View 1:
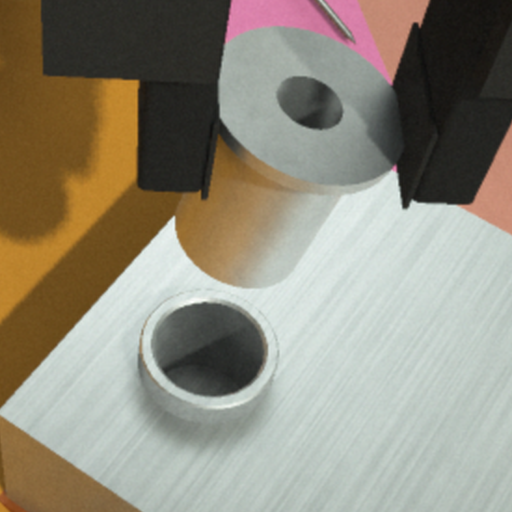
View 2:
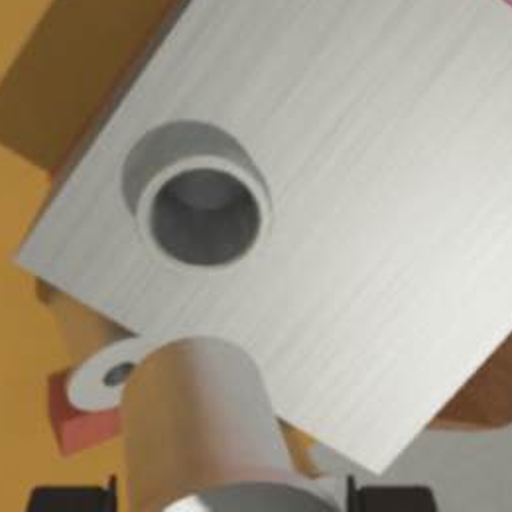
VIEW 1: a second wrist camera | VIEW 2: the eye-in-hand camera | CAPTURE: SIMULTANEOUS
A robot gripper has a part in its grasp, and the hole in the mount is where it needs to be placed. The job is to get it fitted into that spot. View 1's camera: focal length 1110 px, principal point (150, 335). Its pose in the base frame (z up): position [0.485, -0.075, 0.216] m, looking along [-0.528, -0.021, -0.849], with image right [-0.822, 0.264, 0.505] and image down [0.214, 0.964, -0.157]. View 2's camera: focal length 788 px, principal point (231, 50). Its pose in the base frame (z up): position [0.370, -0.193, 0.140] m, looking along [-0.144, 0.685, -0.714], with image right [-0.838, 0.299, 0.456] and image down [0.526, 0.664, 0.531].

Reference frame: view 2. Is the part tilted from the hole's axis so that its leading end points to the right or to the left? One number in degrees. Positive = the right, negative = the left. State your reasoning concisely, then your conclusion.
Leading end at (192, 398)
10 mm back along its center line: (204, 453)
If it were straight, that would be at (188, 454)
The difference has a component of 15.7 px to the right
At about 8.04 px/mm, that's 15.7 / 8.04 = 2.0 mm
Its back end leans asin(2.0 / 10) = 12° that way, so its leading end points to the left
Answer: -12

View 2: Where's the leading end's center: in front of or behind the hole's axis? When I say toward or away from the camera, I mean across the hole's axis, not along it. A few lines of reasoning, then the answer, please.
View 2: leading end at (192, 398), hole at (203, 220)
View 1: leading end at (238, 233), hole at (209, 346)
Let g be the gap along the axis, d the offset away from view 2's camera, and s the offset to the right in view 2
s ≈ 0.2 mm
In view 2 it looks 23.8 mm out along the axis: 0.47 g + 0.88 d = 23.8
In view 1 it looks 17.2 mm out along the axis: 0.53 g - 0.84 d + 0.1 s = 17.2
Solving: g = 40.8 mm, d = 5.3 mm
Answer: Behind
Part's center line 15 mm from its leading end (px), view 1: (273, 168)
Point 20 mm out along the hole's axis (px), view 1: (222, 283)
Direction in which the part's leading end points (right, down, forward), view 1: [-0.26, 0.51, 0.82]
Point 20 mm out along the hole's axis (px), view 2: (199, 280)
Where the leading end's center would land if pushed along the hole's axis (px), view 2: (203, 245)
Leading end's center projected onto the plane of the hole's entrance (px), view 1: (209, 371)
